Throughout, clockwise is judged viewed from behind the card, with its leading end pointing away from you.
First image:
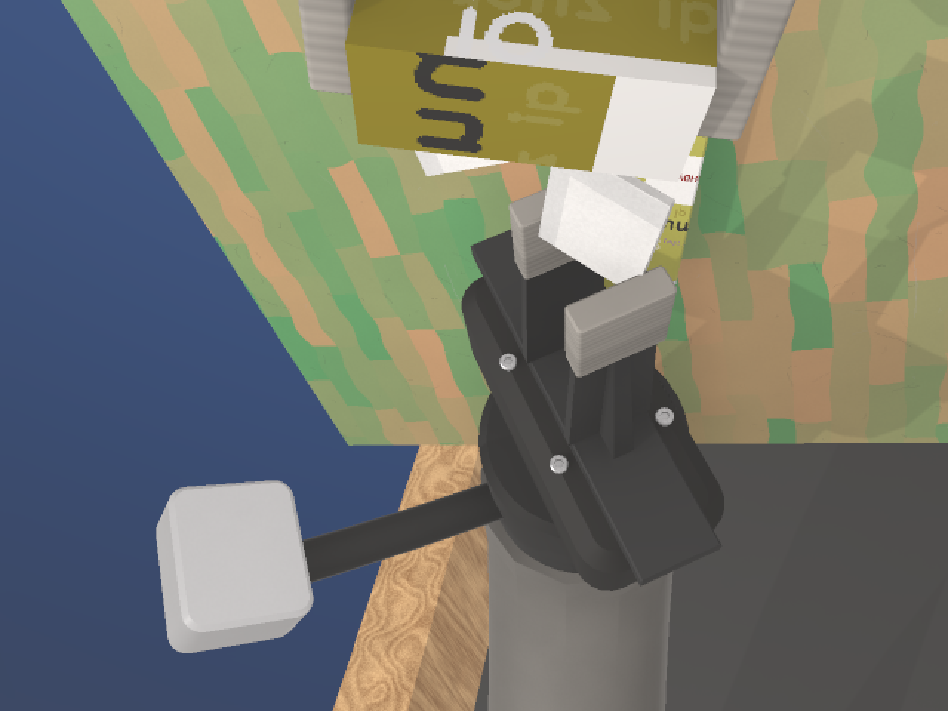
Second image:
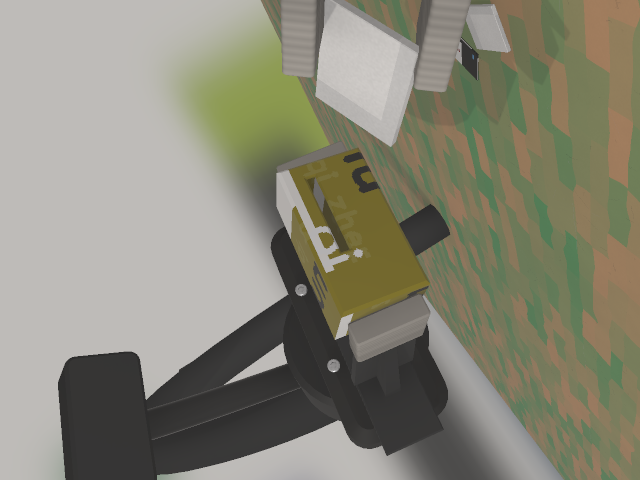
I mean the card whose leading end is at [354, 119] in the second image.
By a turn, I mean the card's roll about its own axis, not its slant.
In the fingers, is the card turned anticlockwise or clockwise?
Clockwise
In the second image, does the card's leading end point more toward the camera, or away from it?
Away
